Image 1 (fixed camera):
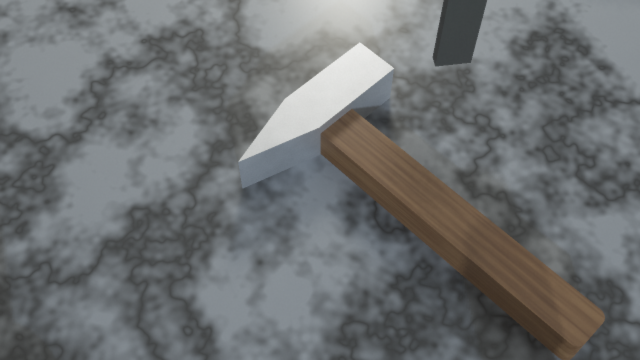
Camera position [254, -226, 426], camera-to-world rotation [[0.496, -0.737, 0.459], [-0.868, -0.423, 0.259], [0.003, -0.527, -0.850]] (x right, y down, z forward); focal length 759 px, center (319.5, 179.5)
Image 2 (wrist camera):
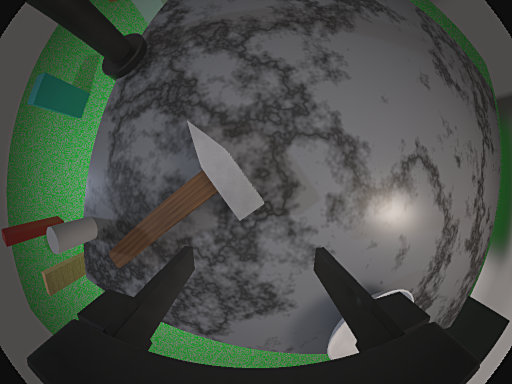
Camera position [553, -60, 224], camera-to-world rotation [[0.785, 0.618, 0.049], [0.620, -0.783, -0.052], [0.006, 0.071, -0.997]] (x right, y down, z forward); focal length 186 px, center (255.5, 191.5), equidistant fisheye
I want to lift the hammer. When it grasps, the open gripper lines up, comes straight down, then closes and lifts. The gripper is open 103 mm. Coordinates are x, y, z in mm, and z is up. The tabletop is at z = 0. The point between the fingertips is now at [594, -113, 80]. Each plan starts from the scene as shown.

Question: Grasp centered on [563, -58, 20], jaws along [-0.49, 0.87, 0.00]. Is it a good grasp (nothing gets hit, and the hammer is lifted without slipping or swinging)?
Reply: No.

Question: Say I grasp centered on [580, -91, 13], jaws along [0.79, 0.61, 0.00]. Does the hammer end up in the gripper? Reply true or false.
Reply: false

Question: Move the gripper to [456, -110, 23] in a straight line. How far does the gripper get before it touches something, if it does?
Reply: About 127 mm

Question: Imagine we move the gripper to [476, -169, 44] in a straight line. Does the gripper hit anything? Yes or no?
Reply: No

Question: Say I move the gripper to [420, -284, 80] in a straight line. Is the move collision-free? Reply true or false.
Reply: false
